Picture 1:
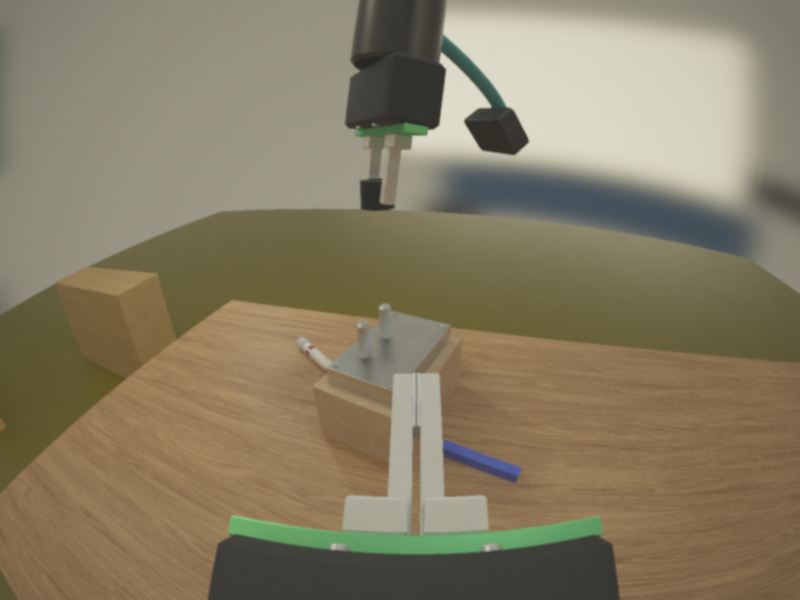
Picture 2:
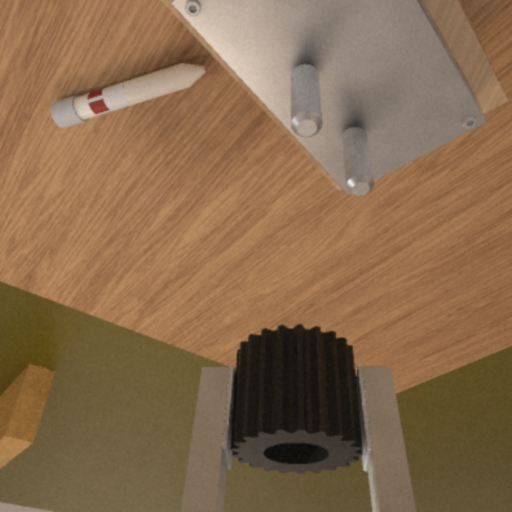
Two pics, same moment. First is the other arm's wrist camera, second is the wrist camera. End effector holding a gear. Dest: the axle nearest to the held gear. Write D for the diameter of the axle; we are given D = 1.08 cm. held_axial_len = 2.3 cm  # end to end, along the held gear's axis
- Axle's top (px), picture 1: [384, 305]
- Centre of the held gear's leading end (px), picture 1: [377, 208]
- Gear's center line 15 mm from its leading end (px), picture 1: [377, 189]
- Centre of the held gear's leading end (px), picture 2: [295, 354]
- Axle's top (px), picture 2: [306, 128]
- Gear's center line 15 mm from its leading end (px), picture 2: [295, 415]
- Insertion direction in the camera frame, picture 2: [0.03, -0.78, 0.62]
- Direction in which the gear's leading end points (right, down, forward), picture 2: [0.03, -0.78, 0.62]
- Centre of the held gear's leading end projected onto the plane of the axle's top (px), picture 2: [292, 132]
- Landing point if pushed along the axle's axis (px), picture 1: [380, 303]
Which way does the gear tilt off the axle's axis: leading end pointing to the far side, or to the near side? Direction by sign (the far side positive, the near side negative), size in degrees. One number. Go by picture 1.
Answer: 0
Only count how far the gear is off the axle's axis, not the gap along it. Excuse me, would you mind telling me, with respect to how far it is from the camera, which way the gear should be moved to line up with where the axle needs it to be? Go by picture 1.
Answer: Nearer the camera
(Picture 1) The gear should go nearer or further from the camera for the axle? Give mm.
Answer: Nearer, 4 mm.
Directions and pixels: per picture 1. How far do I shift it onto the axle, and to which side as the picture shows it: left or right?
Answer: 4 mm to the right
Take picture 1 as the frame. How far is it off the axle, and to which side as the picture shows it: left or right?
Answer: 4 mm to the left
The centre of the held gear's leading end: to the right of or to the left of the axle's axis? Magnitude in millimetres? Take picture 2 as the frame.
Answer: 5 mm left
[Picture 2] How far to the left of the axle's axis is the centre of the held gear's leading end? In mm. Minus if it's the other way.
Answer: 5
